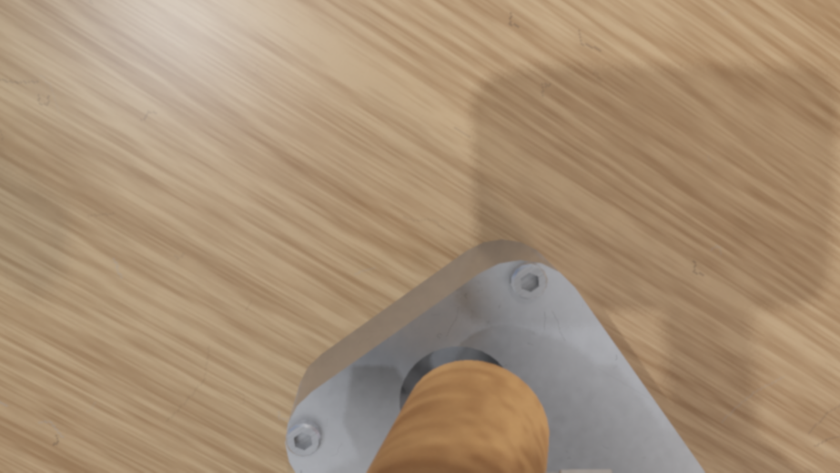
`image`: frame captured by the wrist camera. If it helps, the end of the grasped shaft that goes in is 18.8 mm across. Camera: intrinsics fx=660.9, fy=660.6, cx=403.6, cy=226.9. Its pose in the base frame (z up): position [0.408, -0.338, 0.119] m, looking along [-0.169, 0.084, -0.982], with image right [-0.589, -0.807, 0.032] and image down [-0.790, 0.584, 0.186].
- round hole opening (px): (456, 400)
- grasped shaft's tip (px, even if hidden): (476, 421)
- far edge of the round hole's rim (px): (470, 451)
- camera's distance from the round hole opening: 11.5 cm
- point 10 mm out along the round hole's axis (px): (464, 430)
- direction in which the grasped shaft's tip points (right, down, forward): [0.25, -0.19, 0.95]
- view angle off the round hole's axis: 26 degrees
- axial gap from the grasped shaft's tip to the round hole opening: 22 mm
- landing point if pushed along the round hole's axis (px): (457, 357)
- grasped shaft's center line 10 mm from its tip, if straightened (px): (488, 462)
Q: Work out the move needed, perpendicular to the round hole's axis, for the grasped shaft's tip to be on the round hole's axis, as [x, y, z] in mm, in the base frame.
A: [-6.2, 4.6, 0.0]
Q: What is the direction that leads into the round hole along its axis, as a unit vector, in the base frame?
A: [0.00, 0.00, -1.00]
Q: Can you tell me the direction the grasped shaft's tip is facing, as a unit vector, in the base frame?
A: [-0.16, -0.23, -0.96]
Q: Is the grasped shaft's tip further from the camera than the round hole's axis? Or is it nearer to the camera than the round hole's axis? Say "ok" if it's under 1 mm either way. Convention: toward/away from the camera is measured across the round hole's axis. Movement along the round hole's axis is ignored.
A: nearer
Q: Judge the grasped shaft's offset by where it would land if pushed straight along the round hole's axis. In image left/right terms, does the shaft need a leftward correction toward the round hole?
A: Yes
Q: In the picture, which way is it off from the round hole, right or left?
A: right
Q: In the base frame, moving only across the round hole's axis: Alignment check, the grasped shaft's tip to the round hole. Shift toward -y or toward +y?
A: +y
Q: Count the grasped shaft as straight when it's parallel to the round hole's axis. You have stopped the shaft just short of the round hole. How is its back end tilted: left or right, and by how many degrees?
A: Left, 16°
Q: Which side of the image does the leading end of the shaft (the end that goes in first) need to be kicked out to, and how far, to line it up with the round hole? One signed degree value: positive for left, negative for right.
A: 16°
